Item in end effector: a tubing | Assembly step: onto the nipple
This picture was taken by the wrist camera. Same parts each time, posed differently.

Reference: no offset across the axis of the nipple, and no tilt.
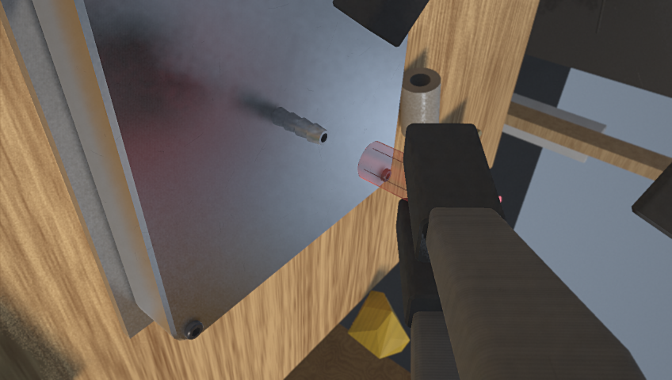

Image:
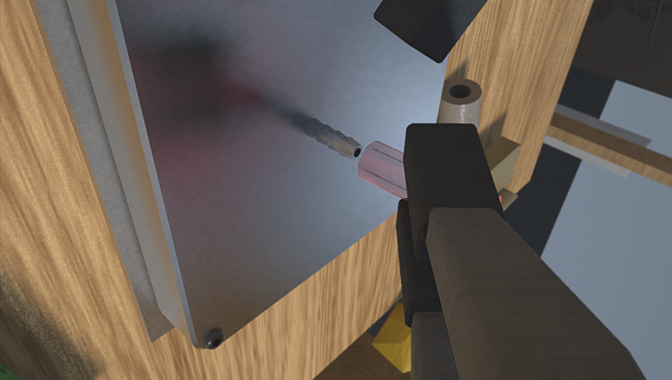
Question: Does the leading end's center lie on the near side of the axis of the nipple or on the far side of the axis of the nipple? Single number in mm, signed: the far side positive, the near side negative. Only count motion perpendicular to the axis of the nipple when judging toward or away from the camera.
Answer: +0.1
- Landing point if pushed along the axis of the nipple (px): (357, 152)

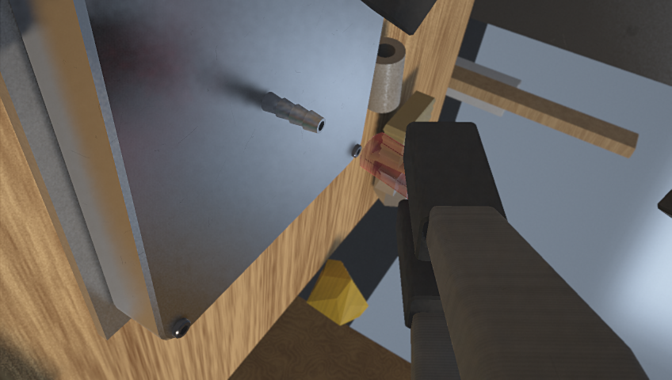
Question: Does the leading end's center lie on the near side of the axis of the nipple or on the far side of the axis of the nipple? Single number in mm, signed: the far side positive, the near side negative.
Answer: +3.0
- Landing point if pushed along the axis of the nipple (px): (325, 128)

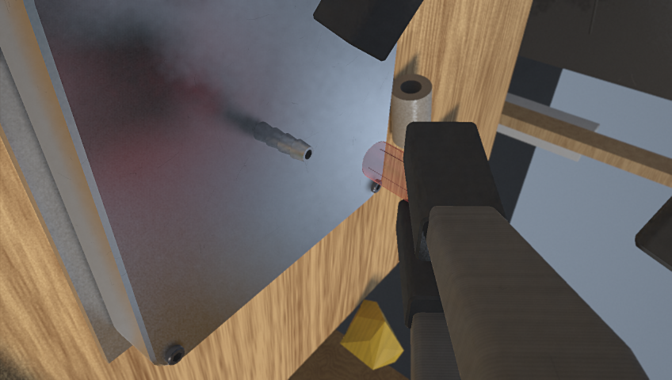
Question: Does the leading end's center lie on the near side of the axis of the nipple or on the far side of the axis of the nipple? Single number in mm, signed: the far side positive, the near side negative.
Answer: +9.1
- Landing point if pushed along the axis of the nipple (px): (337, 141)

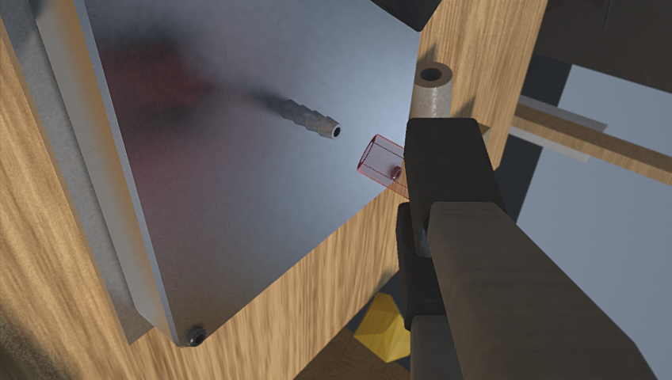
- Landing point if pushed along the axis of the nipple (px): (335, 137)

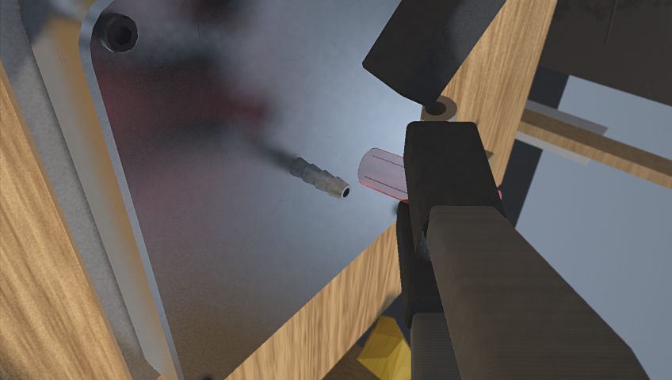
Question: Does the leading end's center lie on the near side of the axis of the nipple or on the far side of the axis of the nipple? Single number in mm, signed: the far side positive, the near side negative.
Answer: +3.0
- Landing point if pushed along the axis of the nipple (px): (367, 165)

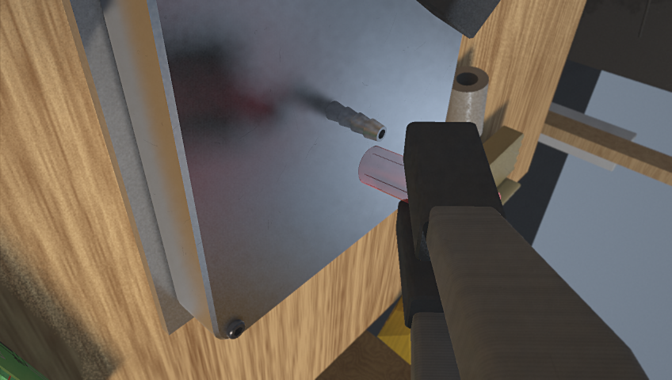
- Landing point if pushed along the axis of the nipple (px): (367, 163)
